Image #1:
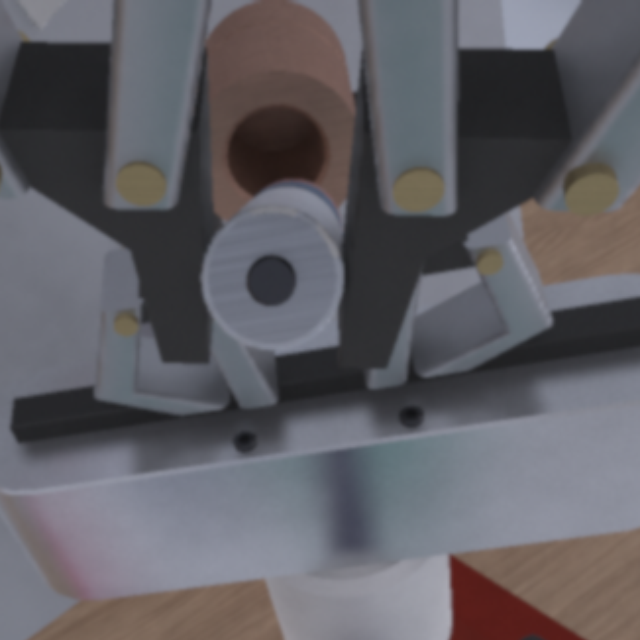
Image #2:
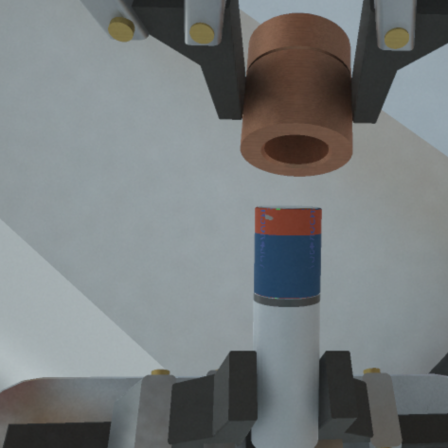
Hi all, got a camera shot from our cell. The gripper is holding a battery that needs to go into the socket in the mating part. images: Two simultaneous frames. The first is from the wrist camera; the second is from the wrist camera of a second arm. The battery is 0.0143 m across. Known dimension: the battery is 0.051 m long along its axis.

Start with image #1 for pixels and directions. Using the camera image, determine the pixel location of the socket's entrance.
(276, 158)
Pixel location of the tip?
(292, 230)
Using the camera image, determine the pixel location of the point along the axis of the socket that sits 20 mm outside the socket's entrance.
(279, 222)
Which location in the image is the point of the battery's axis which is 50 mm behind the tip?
(271, 279)
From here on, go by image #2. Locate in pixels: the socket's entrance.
(296, 152)
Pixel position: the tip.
(288, 206)
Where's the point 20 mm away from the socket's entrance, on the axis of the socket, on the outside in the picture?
(293, 233)
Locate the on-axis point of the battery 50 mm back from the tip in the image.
(284, 439)
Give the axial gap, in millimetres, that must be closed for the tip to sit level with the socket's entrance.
15 mm
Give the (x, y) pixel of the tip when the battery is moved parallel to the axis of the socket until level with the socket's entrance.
(290, 143)
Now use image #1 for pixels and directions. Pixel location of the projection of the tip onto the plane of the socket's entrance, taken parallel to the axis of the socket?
(289, 181)
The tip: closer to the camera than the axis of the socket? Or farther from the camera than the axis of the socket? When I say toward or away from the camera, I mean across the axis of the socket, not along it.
Farther
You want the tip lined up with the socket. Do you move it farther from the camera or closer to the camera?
Closer
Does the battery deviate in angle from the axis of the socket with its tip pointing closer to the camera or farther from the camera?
Farther
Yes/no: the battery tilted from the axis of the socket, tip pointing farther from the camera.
Yes
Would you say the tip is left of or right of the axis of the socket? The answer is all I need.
Right
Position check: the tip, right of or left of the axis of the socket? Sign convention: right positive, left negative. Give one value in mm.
2
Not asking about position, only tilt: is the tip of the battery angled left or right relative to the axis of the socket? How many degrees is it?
Right, 3°
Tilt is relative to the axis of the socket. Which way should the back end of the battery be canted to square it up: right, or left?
It should be canted right.
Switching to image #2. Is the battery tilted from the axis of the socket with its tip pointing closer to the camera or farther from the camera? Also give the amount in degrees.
Closer, 24°
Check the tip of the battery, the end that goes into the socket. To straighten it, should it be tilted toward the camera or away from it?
Away from it
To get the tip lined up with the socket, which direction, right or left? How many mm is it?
Right, 1 mm
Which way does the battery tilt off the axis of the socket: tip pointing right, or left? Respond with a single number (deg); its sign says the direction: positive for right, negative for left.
-1
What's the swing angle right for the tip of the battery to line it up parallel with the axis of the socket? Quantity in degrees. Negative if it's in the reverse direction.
1
